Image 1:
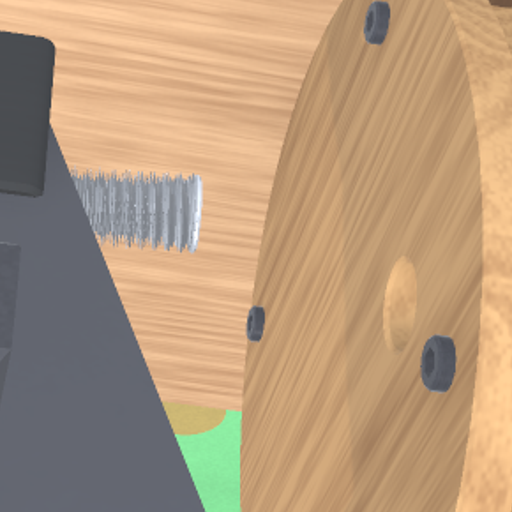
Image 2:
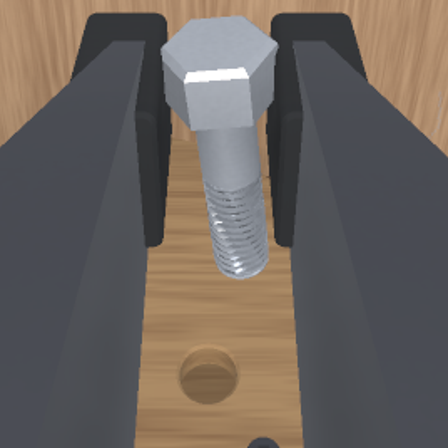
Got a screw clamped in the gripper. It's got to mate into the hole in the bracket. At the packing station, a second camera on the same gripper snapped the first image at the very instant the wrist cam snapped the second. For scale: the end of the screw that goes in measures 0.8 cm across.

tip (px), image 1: (197, 214)
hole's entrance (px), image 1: (399, 305)
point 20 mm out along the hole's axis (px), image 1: (205, 280)
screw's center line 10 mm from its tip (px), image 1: (95, 206)
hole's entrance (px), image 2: (208, 372)
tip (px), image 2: (241, 257)
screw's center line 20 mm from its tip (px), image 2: (229, 153)
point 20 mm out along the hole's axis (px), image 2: (207, 289)
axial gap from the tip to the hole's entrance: 21.7 mm
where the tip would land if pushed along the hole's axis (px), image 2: (239, 348)
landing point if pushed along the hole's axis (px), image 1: (409, 242)

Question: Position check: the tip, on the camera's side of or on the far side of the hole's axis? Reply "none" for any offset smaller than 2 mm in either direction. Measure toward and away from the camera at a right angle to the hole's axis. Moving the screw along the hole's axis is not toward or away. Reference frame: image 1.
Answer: none

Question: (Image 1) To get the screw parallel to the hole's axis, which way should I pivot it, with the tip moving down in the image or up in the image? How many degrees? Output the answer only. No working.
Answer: 3 degrees down

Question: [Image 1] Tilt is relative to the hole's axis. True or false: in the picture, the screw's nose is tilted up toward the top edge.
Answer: True

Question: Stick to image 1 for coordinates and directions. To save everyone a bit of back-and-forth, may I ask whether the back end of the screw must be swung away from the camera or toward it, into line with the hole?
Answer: Toward

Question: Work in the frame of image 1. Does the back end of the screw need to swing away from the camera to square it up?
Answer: No

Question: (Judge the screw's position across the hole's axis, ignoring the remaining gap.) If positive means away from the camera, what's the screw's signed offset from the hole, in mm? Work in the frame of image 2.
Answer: +4.1 mm

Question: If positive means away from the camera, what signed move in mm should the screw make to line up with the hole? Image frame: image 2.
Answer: -4.1 mm
